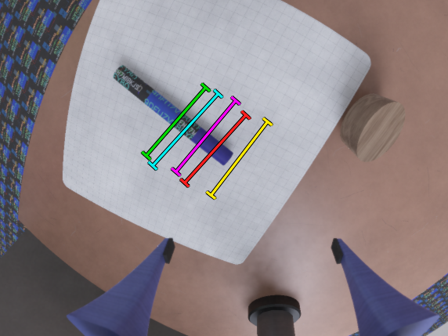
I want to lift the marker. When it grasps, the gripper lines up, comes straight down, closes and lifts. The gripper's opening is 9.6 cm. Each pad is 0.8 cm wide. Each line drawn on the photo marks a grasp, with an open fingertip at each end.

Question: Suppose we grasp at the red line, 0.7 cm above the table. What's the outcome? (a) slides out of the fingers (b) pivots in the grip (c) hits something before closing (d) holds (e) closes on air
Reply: d
